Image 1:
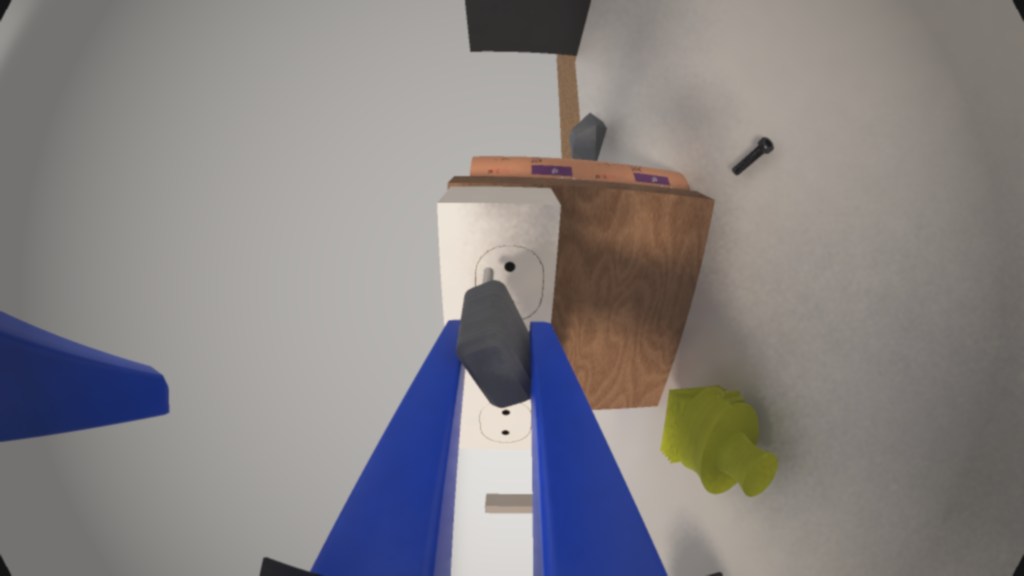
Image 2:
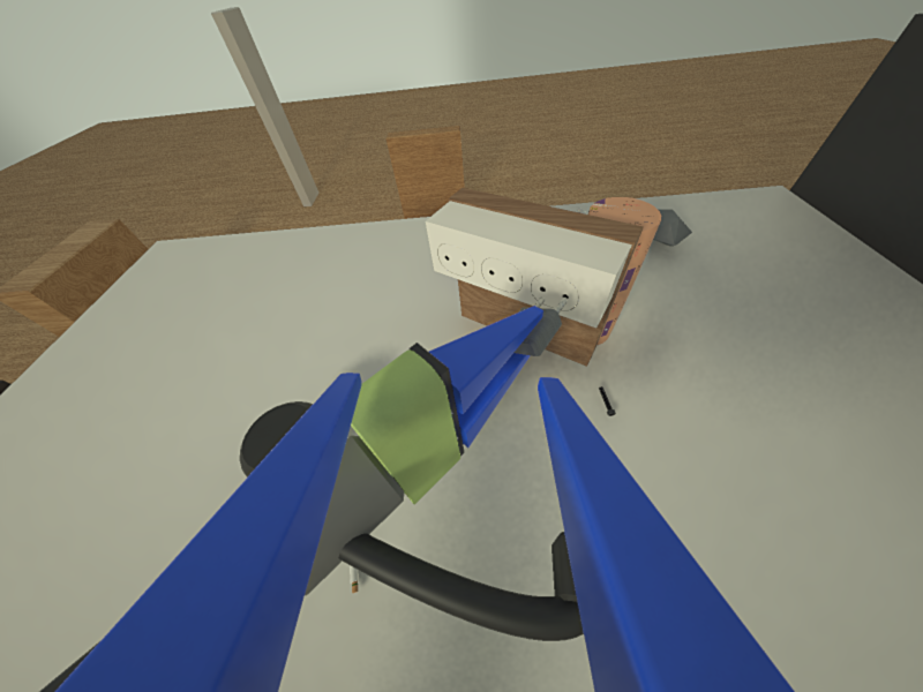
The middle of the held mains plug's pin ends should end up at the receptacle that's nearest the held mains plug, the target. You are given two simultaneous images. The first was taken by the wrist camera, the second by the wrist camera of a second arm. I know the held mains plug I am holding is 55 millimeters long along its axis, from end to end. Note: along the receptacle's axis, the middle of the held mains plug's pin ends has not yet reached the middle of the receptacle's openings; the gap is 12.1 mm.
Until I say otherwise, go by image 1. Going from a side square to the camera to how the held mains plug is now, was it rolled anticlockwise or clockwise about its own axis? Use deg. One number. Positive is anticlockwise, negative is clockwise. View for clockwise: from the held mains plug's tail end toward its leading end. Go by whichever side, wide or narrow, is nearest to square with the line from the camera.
24
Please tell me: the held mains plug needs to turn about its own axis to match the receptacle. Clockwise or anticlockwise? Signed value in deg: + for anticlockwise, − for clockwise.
-25
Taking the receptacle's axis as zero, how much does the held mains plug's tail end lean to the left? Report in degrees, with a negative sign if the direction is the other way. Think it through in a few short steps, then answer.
Leading end at (497, 289)
50 mm back along its center line: (497, 369)
If it were straight, that would be at (493, 362)
The difference has a component of 3.9 px to the right
At about 3.19 px/mm, that's 3.9 / 3.19 = 1.2 mm
Its tail end leans asin(1.2 / 50) = 1° that way, so its leading end points to the left
Answer: -1
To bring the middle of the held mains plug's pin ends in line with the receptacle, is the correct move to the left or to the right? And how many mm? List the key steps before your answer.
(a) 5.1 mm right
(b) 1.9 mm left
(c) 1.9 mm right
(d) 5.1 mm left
Leading end at (497, 289), receptacle at (509, 285)
Gap along the axis ≈ 12.1 mm
Pushed straight in, it lands at (498, 277)
Its miss has a component of 11.0 px to the left
Scale that way ≈ 2.16 px/mm
Offset = 11.0 / 2.16 = 5.1 mm
Answer: a
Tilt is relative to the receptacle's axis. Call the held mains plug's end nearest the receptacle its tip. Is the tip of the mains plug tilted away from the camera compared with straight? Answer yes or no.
no
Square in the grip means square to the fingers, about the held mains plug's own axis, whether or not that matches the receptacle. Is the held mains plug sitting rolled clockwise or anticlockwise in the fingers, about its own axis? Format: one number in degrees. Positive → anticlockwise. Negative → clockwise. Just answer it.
25
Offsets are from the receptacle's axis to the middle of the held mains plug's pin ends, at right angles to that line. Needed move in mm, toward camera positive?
-4.1 mm
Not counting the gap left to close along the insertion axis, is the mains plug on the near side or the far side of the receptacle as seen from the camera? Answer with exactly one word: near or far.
near
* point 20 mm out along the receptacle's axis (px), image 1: (509, 306)
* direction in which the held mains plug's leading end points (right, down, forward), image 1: [-0.03, -0.50, 0.86]
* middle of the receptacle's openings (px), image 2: (553, 293)
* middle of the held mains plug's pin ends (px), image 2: (553, 299)
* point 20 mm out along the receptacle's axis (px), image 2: (543, 308)
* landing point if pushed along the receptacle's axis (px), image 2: (559, 289)
